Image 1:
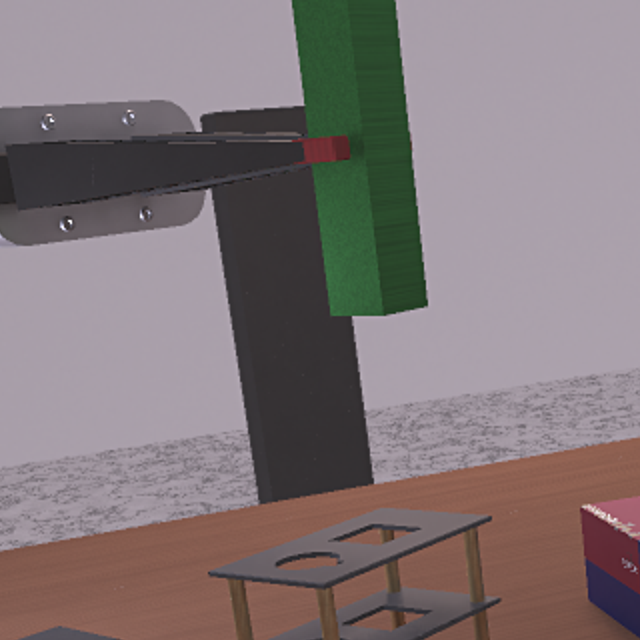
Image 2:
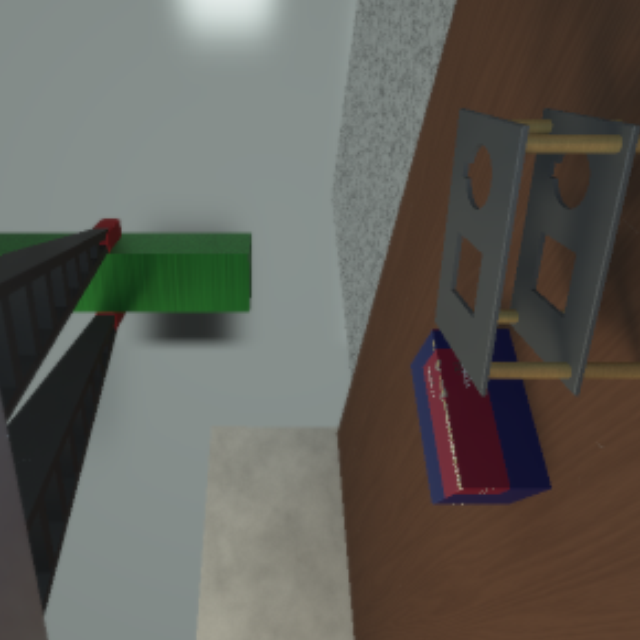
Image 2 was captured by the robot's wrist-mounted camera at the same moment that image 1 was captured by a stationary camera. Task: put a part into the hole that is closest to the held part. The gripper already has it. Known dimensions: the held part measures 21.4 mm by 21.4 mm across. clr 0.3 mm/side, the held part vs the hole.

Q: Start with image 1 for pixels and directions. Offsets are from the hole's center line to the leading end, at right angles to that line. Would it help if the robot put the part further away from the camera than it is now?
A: Yes
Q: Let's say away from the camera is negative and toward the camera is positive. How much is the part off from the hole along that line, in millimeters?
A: +4.2 mm
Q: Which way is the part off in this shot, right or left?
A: It's off to the right.
